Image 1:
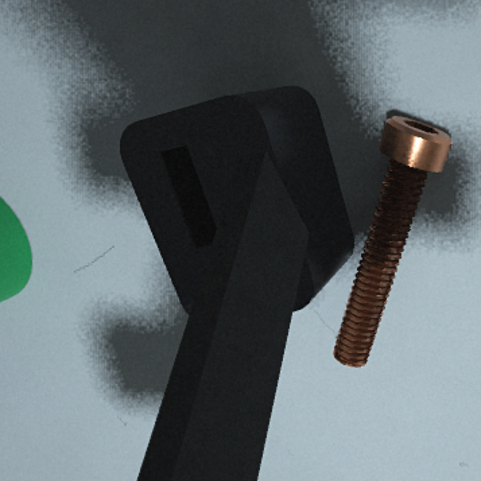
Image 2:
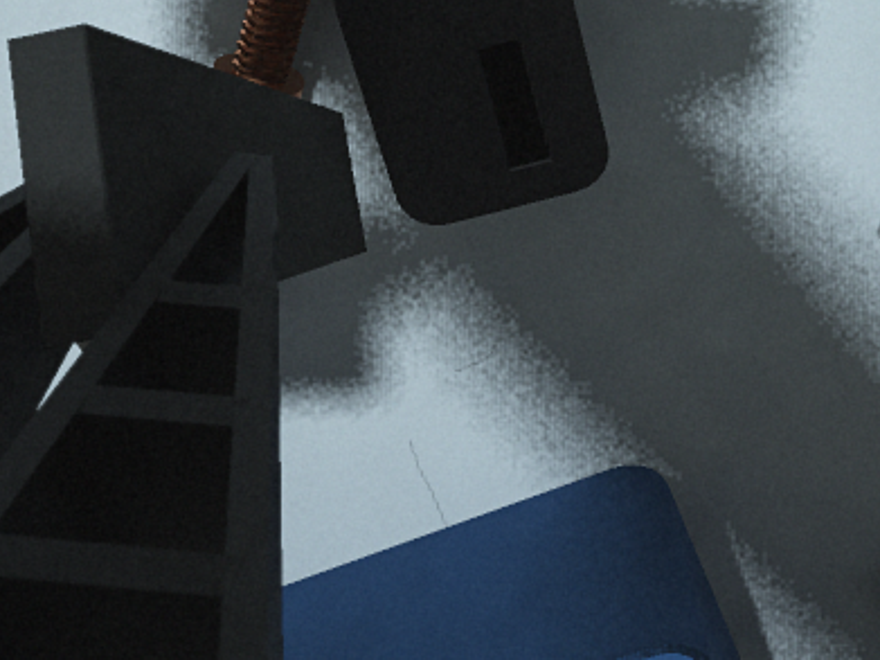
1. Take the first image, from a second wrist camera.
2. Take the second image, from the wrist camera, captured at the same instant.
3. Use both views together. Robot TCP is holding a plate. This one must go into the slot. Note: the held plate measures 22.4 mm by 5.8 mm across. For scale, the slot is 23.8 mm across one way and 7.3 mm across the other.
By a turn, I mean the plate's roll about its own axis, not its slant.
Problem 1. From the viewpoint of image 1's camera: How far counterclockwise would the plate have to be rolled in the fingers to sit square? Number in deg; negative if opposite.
-16

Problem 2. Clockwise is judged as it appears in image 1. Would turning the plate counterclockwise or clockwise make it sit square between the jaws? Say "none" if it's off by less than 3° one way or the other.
Clockwise

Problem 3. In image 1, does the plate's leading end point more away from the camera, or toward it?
Away
